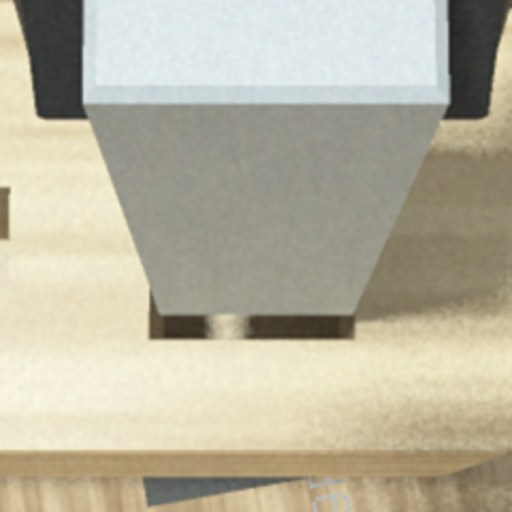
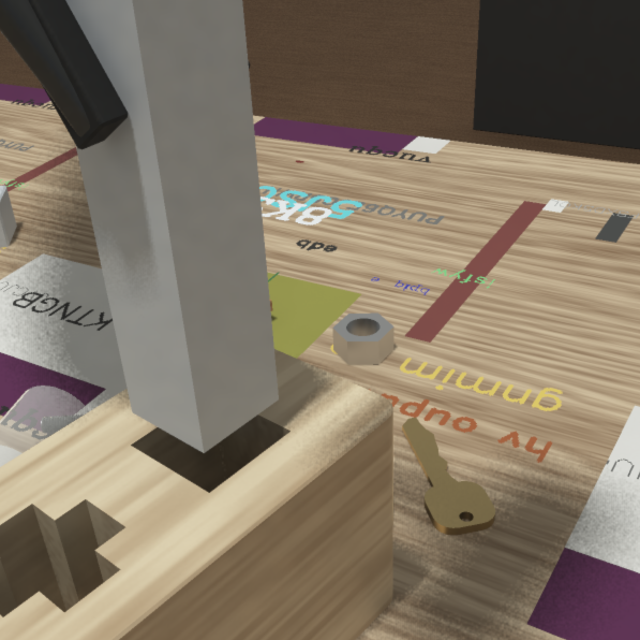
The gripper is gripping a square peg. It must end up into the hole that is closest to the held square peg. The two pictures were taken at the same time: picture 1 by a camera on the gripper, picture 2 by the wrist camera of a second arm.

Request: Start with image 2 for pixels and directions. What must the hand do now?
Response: It's lined up and straight, so push it straight in.
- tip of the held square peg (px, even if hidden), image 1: [256, 221]
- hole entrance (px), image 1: [252, 238]
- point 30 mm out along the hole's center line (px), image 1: [252, 185]
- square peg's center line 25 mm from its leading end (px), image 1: [257, 173]
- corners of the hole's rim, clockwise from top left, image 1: [150, 138], [353, 138], [355, 340], [148, 340]
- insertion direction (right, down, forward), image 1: [0.00, 0.15, 0.99]
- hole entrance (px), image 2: [210, 438]
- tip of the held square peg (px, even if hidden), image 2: [205, 409]
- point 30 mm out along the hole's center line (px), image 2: [192, 322]
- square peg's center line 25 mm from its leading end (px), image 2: [190, 309]
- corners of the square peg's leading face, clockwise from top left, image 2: [138, 415], [206, 371], [273, 403], [204, 452]
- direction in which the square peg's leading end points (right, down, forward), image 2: [0.10, 0.81, 0.58]
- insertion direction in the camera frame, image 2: [0.10, 0.81, 0.58]
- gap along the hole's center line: 7.4 mm
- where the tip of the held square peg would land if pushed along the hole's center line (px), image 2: [209, 436]
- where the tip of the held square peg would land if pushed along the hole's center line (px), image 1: [255, 233]

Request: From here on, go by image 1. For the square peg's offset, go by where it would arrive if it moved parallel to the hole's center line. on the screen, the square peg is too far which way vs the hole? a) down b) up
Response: b
